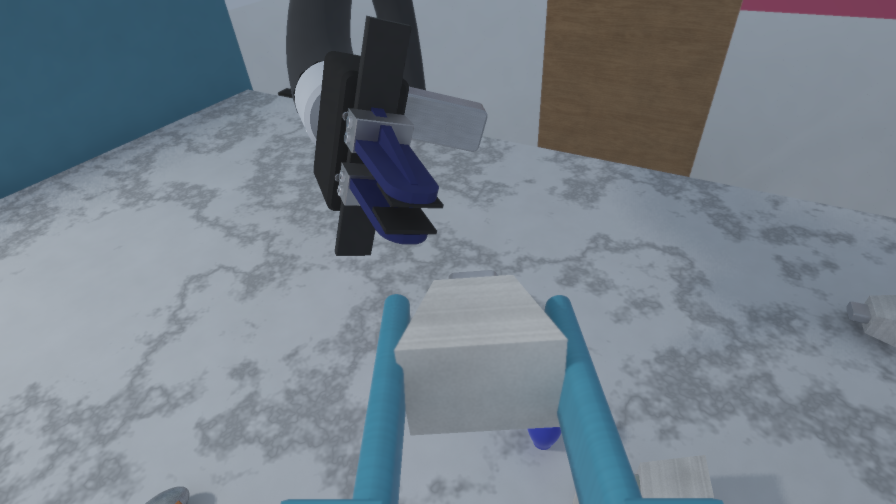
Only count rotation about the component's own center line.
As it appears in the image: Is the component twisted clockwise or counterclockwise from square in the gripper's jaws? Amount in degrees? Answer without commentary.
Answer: counterclockwise, 5.4°
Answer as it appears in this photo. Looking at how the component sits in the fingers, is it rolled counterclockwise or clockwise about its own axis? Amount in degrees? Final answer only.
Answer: counterclockwise, 5.4°
